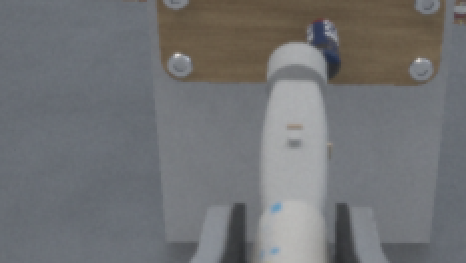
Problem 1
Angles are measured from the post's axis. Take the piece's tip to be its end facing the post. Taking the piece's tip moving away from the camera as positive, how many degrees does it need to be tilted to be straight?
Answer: 11°
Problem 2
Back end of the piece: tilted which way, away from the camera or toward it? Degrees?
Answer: Away from the camera, 11°
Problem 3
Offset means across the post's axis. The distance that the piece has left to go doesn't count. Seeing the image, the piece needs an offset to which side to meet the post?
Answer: The right
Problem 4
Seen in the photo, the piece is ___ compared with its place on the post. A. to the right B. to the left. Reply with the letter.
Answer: B
